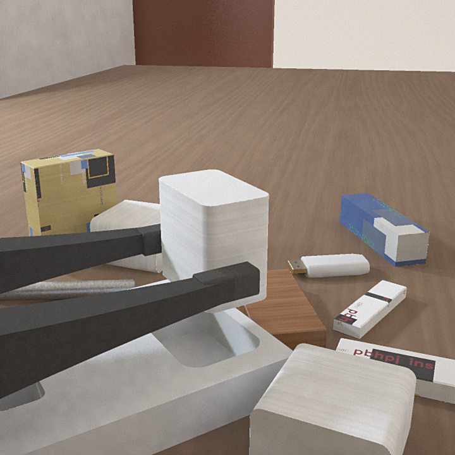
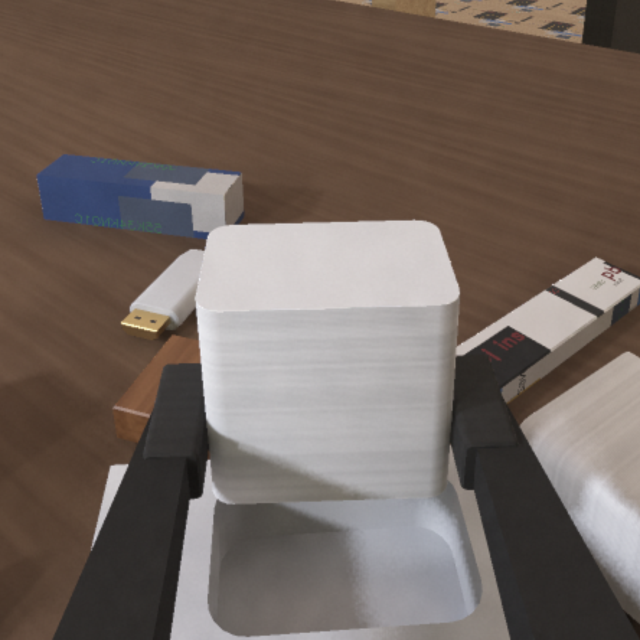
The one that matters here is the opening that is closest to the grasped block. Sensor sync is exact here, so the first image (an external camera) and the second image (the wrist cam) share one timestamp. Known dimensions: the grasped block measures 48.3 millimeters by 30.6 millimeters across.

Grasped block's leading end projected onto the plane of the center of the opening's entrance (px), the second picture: x=329, y=507
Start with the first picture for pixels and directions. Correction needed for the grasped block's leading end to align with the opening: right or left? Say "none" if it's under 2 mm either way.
Left
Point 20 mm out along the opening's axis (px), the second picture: x=340, y=473
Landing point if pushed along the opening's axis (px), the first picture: x=212, y=321
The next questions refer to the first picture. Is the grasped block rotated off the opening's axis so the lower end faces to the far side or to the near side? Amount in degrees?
0°
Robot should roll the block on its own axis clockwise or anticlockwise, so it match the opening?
anticlockwise
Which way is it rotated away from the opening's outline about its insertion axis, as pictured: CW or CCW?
CW
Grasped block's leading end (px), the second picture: x=328, y=443
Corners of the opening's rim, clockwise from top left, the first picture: x=132, y=314, x=203, y=294, x=267, y=345, x=189, y=372
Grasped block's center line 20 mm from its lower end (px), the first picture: x=212, y=243
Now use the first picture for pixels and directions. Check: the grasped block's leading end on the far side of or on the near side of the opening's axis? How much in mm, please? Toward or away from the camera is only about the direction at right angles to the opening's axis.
Far side, 6 mm
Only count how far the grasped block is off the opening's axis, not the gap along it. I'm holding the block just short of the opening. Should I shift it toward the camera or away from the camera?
I should shift it toward the camera.
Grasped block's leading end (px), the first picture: x=212, y=284
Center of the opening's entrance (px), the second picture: x=340, y=542
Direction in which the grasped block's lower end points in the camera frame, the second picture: [0.01, 0.92, 0.39]
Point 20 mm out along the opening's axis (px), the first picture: x=196, y=289
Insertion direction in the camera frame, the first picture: [0.00, 0.94, 0.35]
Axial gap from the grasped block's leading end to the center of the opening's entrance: 19 mm
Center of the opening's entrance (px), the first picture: x=197, y=329
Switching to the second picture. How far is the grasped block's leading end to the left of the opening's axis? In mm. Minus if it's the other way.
3
